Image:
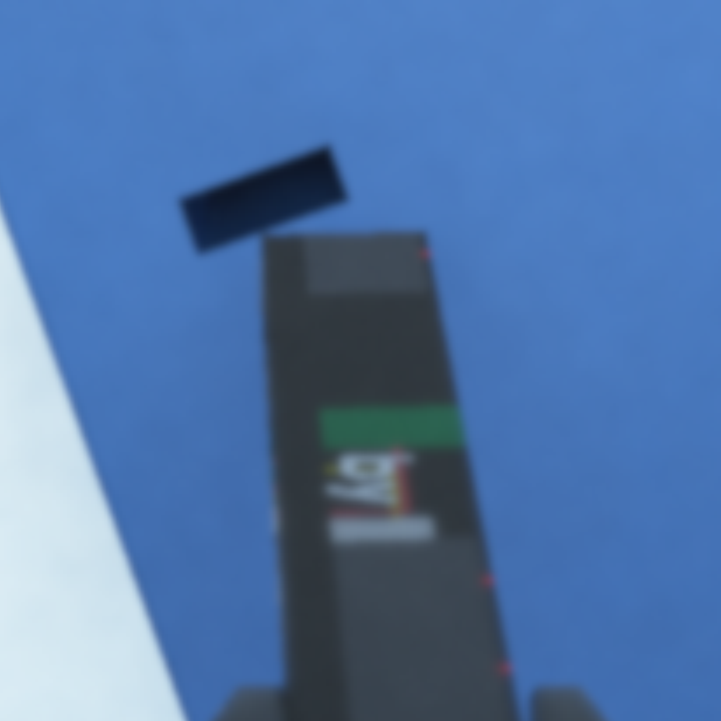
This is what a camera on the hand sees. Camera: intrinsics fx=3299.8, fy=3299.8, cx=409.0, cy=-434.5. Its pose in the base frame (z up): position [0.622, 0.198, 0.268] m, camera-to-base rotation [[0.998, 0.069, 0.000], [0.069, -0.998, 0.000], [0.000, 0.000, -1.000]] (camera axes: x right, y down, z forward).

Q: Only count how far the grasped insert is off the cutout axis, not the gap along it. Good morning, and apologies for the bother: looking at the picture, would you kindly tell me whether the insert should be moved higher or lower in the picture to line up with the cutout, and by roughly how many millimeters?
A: Higher, by 2 mm

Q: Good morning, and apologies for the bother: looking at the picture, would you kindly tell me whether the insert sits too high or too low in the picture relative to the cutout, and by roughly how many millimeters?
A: Too low, by 2 mm

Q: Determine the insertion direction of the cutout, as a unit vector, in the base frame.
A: [0.00, 0.00, -1.00]

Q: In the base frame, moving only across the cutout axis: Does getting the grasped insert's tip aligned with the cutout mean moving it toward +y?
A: yes

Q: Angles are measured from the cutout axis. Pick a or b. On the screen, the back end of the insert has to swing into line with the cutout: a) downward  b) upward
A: b

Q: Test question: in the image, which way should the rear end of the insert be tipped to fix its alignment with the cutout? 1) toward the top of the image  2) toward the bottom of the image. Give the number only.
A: 1

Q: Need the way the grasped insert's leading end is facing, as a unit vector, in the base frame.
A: [-0.08, 0.17, -0.98]

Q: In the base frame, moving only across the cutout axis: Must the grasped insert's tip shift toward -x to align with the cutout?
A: yes

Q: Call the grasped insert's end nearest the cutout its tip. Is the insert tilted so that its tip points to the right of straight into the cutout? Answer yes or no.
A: no

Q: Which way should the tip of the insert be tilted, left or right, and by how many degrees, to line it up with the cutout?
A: Right, 4 degrees

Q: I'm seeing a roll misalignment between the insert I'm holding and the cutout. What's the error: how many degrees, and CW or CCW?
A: 20° CW

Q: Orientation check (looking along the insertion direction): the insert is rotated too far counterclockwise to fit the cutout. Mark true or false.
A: False
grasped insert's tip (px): (343, 260)
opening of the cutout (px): (263, 200)
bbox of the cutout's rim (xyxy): [177, 143, 350, 256]
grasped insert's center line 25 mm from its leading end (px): (364, 433)
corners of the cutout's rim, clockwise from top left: (177, 199), (329, 143), (350, 200), (197, 256)
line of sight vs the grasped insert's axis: 22 degrees
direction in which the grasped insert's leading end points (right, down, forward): [-0.07, -0.18, 0.98]
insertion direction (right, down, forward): [0.00, 0.00, 1.00]
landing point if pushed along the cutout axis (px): (345, 231)
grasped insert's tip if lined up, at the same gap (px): (257, 228)
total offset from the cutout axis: 6 mm
